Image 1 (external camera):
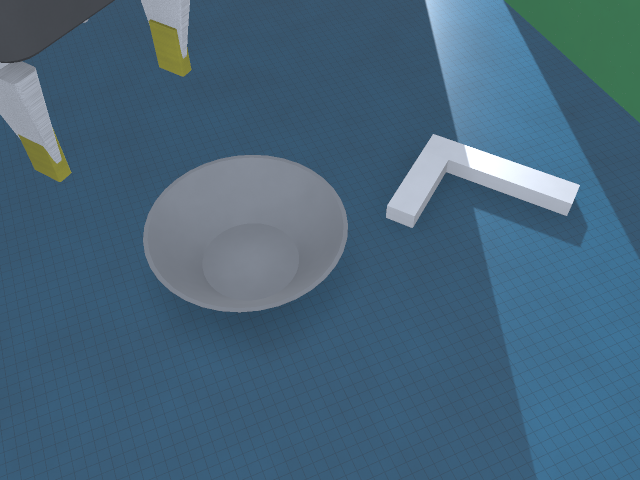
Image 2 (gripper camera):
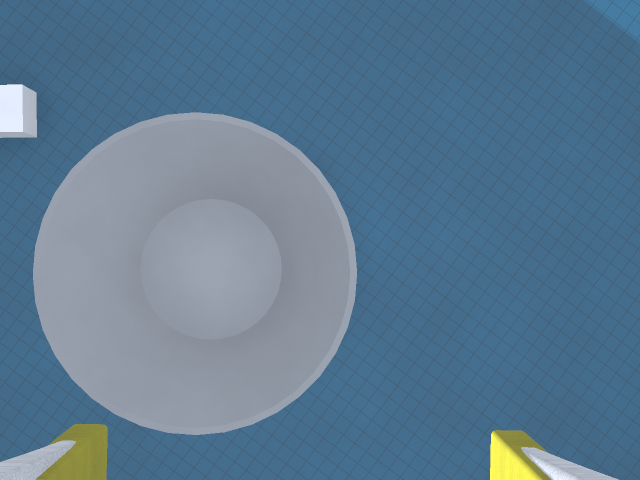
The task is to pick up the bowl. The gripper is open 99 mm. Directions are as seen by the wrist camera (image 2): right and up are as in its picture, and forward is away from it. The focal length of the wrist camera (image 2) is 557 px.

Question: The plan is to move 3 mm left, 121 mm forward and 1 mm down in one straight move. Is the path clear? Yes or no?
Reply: Yes

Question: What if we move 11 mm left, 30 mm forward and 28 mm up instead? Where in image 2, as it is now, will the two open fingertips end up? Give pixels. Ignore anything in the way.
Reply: (109, 334) and (426, 340)

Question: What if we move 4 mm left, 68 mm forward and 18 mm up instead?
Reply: (165, 344) and (425, 349)
